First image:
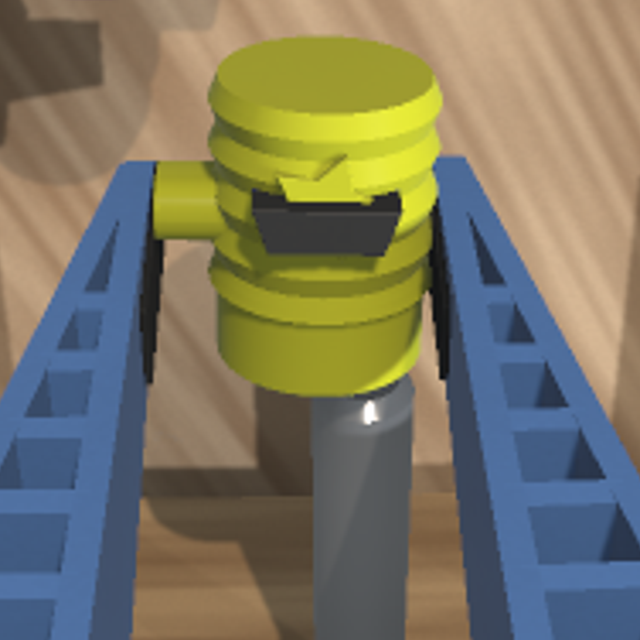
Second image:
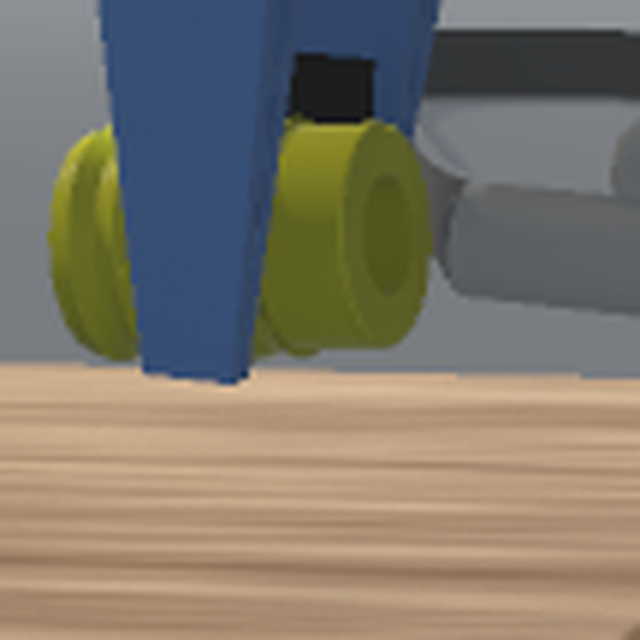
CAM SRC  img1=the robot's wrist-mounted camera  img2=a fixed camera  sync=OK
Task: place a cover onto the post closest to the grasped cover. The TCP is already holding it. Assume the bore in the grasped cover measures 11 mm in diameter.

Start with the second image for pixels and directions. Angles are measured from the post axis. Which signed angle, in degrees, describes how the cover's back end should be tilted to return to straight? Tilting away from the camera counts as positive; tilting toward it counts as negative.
-3°

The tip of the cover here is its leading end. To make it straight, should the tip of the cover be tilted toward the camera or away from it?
The tip should be tilted 3° away from the camera.

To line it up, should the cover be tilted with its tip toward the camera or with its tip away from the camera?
Tilt it 3° with its tip away from the camera.

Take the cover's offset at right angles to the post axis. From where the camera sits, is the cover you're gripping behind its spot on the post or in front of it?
In front

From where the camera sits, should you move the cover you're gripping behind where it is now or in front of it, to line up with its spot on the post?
Behind

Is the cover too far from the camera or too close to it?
Too close to the camera, by 4.5 mm.

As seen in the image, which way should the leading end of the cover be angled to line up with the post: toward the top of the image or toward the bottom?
bottom

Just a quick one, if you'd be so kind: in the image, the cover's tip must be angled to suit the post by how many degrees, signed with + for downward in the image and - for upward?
+7°

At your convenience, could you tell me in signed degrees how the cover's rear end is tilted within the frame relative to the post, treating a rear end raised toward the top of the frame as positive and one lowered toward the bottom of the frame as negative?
-7°
